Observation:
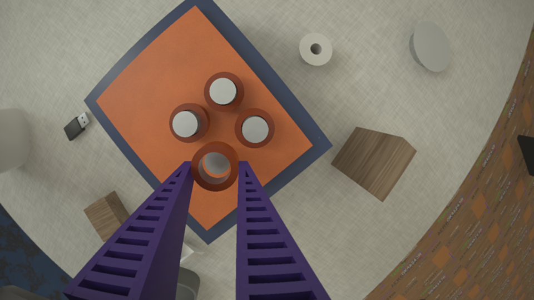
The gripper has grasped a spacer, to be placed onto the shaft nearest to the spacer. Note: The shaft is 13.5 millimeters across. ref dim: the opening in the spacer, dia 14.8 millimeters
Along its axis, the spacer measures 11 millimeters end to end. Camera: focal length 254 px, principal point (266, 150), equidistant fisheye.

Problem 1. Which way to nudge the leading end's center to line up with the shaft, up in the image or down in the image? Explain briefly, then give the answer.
Leading end at (217, 163), shaft at (217, 161)
Gap along the axis ≈ 8.4 mm
Pushed straight on, it lands at (218, 159)
Its miss has a component of 2.2 px up in the image
Scale that way ≈ 1.87 px/mm
Offset = 2.2 / 1.87 = 1.2 mm
Final answer: down
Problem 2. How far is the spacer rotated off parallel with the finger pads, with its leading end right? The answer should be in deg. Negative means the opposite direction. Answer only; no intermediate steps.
1
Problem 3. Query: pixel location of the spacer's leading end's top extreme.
(216, 141)
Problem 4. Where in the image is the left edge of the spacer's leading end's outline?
(195, 163)
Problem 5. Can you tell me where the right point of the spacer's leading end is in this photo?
(239, 162)
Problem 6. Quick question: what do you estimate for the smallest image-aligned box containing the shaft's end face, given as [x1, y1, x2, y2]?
[204, 149, 230, 174]
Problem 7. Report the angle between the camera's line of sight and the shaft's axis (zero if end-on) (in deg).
14
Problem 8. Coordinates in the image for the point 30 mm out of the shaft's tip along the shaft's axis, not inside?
(209, 178)
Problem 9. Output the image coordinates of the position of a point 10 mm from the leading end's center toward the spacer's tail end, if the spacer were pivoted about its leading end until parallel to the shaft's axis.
(214, 168)
